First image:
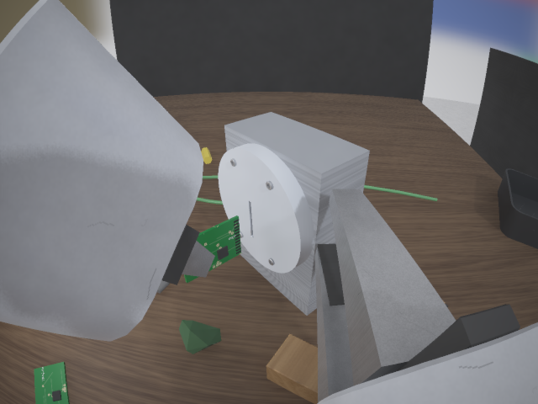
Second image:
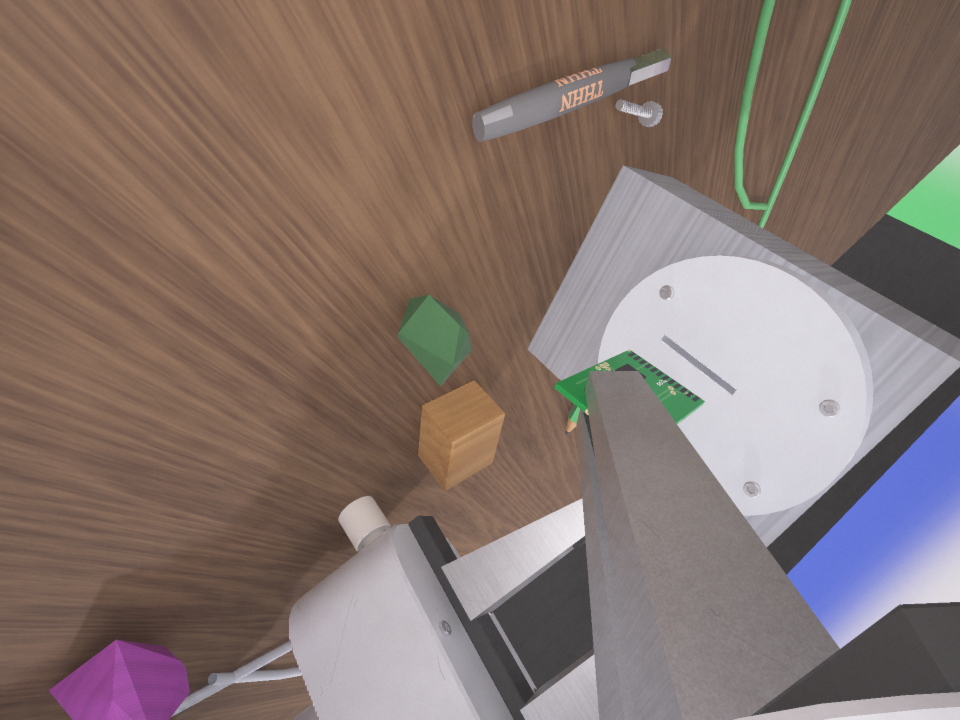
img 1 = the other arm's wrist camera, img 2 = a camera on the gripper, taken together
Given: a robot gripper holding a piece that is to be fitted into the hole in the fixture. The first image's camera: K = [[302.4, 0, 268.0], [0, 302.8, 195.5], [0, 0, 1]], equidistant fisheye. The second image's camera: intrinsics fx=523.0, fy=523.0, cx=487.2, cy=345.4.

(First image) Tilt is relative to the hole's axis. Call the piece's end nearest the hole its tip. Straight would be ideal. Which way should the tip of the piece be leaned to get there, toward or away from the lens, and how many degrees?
Toward the lens, 6°

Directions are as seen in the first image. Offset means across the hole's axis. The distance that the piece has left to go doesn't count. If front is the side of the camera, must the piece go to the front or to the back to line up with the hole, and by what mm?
To the back, 1.6 mm.

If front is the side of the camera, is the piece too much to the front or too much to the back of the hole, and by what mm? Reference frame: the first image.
Too much to the front, 1.6 mm.

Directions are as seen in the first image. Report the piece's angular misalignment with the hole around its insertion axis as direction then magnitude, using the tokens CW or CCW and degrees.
CCW 3

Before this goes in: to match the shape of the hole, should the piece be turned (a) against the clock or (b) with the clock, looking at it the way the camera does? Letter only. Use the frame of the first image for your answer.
b

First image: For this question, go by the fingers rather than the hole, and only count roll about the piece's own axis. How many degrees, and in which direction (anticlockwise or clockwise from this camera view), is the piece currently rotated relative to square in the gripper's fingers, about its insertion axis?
4°, clockwise

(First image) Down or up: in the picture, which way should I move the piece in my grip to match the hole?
up

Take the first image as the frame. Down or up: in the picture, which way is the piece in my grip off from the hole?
down

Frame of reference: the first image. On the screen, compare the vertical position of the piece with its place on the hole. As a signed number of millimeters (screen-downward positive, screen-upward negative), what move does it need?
-4.8 mm
